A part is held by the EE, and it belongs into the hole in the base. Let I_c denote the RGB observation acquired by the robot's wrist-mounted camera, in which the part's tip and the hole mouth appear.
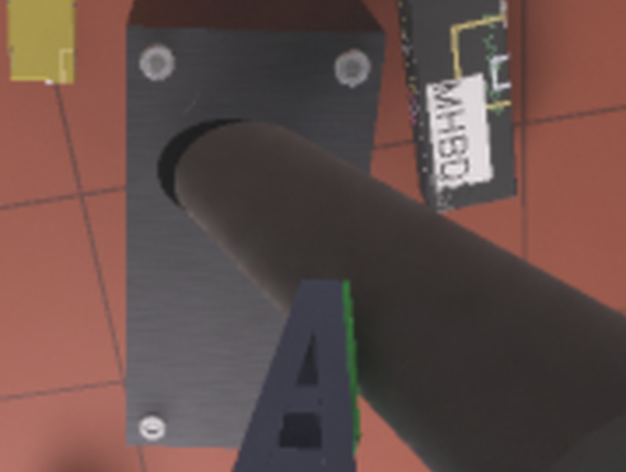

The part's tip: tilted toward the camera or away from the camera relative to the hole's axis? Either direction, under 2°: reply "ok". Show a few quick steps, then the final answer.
Tip at [245, 176]
50 mm back along its center line: [353, 259]
If it were straight, that would be at [259, 301]
The difference has a component of 27.3 px toward the camera
At about 7.1 px/mm, that's 27.3 / 7.1 = 3.8 mm
Its rear end leans asin(3.8 / 50) = 4° that way, so its tip points away from the camera
=> Away

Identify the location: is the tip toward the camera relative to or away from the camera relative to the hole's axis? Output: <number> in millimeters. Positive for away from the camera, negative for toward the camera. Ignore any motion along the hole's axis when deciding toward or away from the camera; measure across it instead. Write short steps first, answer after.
Tip at [245, 176], hole at [228, 171]
Gap along the axis ≈ 11.9 mm
Pushed straight in, it lands at [243, 155]
Its miss has a component of 14.2 px toward the camera
Scale that way ≈ 5.38 px/mm
Offset = 14.2 / 5.38 = 2.6 mm
=> -2.6

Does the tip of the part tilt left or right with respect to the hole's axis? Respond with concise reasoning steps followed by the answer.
Tip at [245, 176]
50 mm back along its center line: [353, 259]
If it were straight, that would be at [259, 301]
The difference has a component of 96.9 px right
At about 7.79 px/mm, that's 96.9 / 7.79 = 12.4 mm
Its rear end leans asin(12.4 / 50) = 14° that way, so its tip points left
=> Left

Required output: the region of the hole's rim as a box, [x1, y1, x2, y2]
[157, 119, 298, 221]

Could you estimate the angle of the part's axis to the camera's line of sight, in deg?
20°

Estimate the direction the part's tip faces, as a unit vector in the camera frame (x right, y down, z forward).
[-0.22, -0.41, 0.89]
